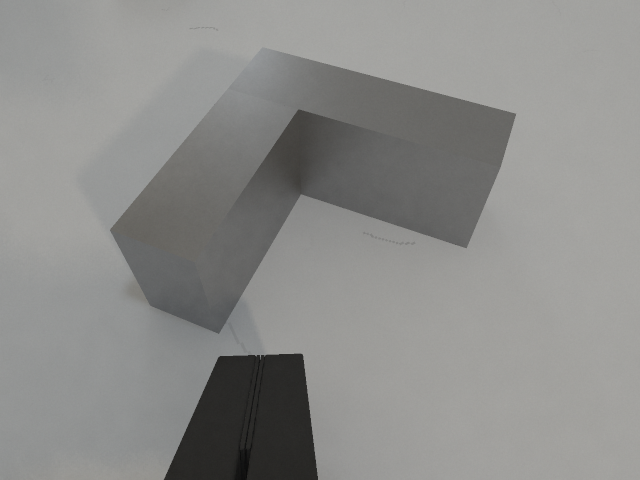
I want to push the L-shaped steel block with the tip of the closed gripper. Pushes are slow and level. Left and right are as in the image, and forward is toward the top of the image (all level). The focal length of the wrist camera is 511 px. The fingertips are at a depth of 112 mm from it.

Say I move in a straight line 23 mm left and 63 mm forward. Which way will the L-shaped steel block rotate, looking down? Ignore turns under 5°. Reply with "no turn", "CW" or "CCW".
CW
